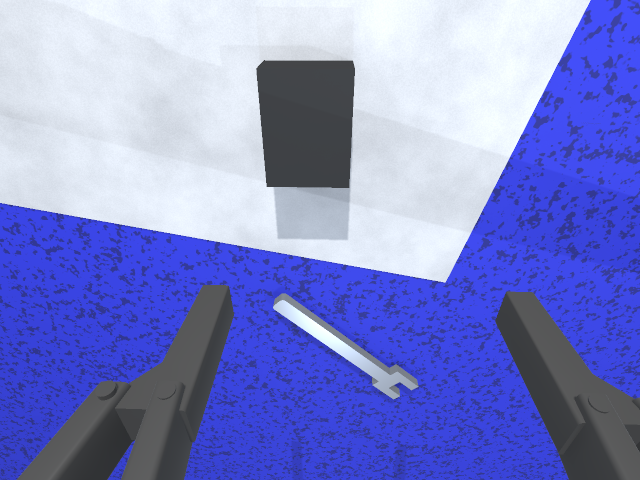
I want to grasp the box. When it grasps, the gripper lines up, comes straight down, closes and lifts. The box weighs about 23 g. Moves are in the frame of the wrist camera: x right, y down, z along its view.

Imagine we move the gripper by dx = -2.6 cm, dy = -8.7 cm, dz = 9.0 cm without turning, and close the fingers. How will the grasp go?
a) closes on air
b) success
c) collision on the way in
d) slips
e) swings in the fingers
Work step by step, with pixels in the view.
Open fingertips: (223, 129) and (381, 131)
Their height above the table: 2.0 cm
Way in: clear.
The fingers overlap it by 0.6 cm from their tips.
Width at the pads: 5.2 cm
Once gripped, the pads press on it head-on.
Weight: about 23 g
Center of mass: (308, 126), 0.0 cm horizontally from the middle of where it's gripped
The pads can hold that.
Answer: b

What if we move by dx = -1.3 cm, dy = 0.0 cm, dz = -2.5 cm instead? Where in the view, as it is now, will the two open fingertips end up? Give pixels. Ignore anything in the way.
(167, 315) and (498, 323)

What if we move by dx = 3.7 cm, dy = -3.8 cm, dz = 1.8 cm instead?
(334, 199) and (572, 202)
